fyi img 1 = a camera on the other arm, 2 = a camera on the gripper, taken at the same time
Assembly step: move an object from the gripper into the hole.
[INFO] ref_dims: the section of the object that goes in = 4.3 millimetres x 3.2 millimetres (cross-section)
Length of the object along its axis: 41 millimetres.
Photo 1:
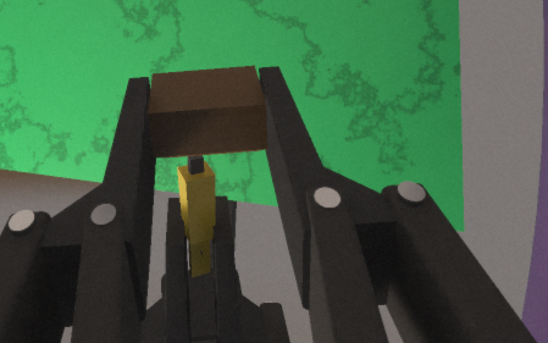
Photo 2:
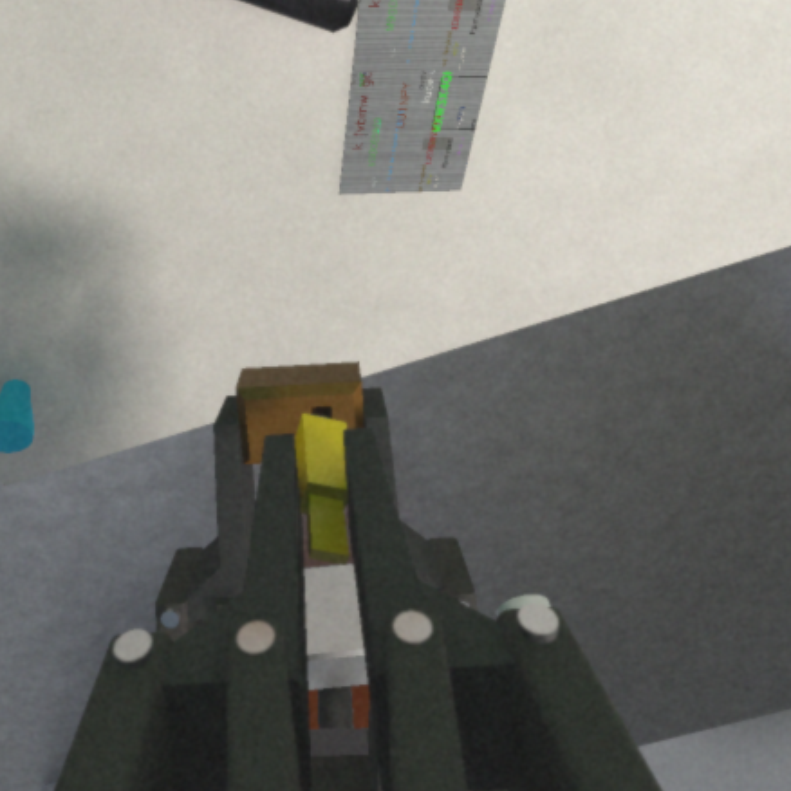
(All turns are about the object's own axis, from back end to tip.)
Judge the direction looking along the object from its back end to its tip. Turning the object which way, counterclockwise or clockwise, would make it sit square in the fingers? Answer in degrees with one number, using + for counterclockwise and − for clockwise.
+19

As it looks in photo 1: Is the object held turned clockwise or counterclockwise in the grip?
counterclockwise

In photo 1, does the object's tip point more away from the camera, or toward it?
toward
